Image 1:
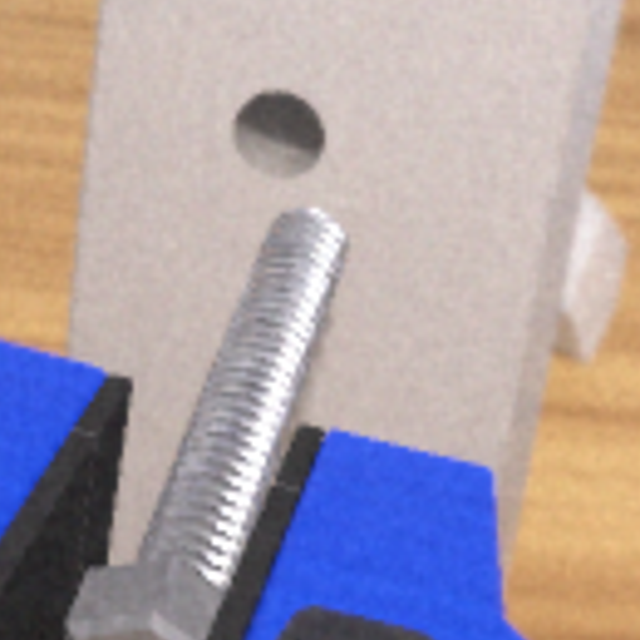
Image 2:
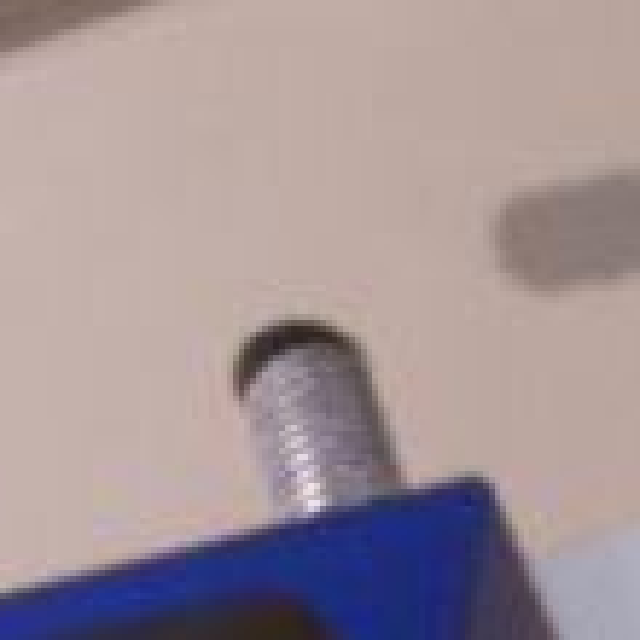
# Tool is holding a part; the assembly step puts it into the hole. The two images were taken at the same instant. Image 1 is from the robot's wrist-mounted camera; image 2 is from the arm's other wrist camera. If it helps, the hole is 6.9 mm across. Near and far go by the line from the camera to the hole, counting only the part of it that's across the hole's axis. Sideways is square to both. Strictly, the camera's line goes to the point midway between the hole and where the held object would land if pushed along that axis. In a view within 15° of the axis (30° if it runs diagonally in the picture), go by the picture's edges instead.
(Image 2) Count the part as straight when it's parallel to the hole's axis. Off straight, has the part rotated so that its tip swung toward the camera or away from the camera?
Away from the camera
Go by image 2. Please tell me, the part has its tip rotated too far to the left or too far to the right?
Too far to the left.
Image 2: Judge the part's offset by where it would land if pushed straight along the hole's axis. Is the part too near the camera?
Yes
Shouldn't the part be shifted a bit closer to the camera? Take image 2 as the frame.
No
